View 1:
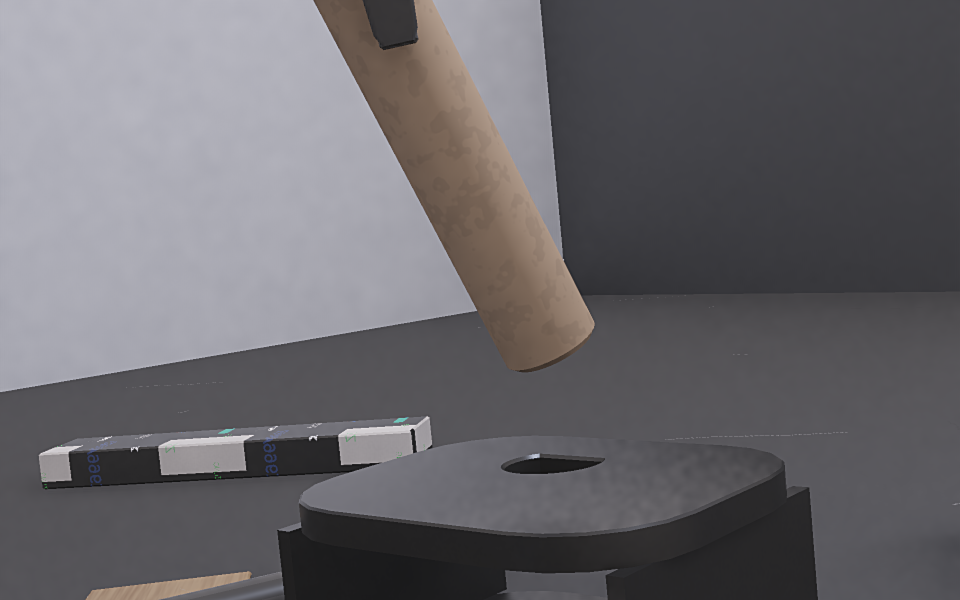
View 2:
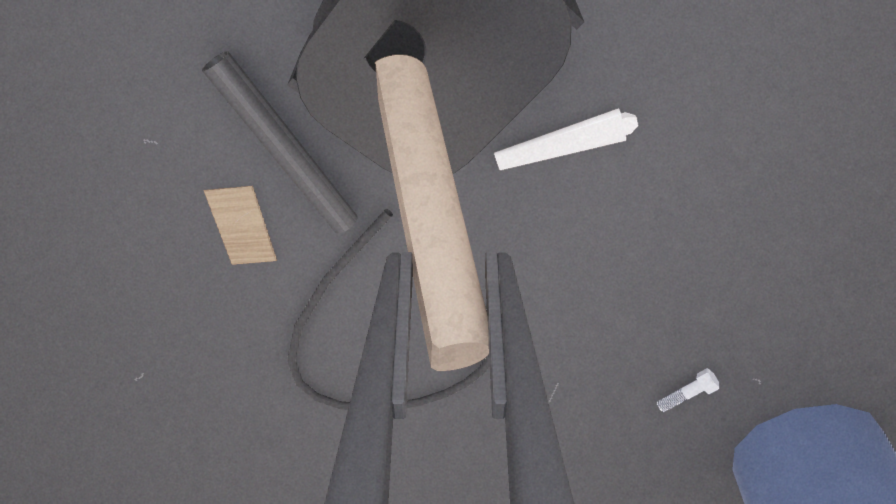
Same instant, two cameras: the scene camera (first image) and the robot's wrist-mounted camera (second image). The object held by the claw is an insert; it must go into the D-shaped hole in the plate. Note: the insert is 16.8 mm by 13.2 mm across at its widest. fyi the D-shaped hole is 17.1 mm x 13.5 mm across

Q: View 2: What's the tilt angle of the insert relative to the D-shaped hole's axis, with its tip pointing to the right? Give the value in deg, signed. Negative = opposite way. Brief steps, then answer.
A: Tip at [394, 76]
50 mm back along its center line: [429, 238]
If it were straight, that would be at [380, 181]
The difference has a component of 60.1 px to the right
At about 4.67 px/mm, that's 60.1 / 4.67 = 12.9 mm
Its back end leans asin(12.9 / 50) = 15° that way, so its tip points to the left
Answer: -15
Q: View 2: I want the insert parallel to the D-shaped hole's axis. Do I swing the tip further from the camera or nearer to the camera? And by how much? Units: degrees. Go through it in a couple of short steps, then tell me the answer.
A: Tip at [394, 76]
50 mm back along its center line: [429, 238]
If it were straight, that would be at [380, 181]
The difference has a component of 61.6 px further from the camera
At about 3.81 px/mm, that's 61.6 / 3.81 = 16.2 mm
Its back end leans asin(16.2 / 50) = 19° that way, so its tip points nearer to the camera
Answer: 19° further
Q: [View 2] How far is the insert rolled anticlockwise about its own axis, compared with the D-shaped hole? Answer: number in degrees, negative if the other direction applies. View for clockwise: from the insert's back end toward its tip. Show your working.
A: Across its tip, its midline runs from [373, 78] to [415, 73]
Matched to the D-shaped hole, that would run from [378, 68] to [410, 83]
So it's rolled about 40° anticlockwise
Answer: 40
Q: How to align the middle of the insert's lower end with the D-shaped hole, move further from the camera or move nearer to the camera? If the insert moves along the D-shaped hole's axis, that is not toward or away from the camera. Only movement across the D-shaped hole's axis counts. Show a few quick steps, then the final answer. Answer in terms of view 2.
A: View 2: tip at [394, 76], D-shaped hole at [394, 51]
View 1: tip at [553, 349], D-shaped hole at [552, 462]
Let g be the gap along the axis, d the offset away from view 2's camera, and s the offset to the right in view 2
s ≈ 1.0 mm
In view 2 it looks 6.0 mm out along the axis: 0.39 g + 0.92 d - 0.01 s = 6.0
In view 1 it looks 19.1 mm out along the axis: 0.98 g + 0.03 d - 0.2 s = 19.1
Solving: g = 19.8 mm, d = -1.8 mm
Answer: further
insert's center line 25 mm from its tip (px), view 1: [487, 223]
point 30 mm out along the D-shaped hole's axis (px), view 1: [537, 291]
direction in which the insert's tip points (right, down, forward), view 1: [0.45, 0.85, 0.26]
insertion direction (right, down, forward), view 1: [0.09, 0.99, 0.08]
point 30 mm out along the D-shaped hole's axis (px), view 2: [387, 100]
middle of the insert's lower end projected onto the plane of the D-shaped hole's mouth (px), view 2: [398, 45]
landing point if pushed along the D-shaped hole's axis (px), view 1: [563, 462]
